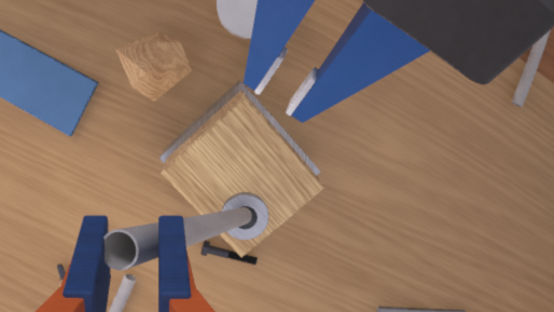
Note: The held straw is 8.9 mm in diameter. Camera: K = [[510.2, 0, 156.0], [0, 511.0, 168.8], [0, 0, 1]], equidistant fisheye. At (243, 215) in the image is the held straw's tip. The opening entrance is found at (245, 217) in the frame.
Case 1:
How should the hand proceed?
Swing the held straw's back end 9.5 deg right and 17.9 deg away from the camera, pivoting on its tip. Move the held straw 3 mm away from the camera. Then slide it straight in.
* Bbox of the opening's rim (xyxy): [233, 206, 257, 229]
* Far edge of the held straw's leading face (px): (244, 224)
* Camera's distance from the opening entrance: 27.1 cm
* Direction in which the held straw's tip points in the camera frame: [0.33, 0.04, 0.94]
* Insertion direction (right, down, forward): [0.12, -0.24, 0.96]
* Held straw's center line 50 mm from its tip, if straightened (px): (248, 253)
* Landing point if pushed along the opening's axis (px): (243, 213)
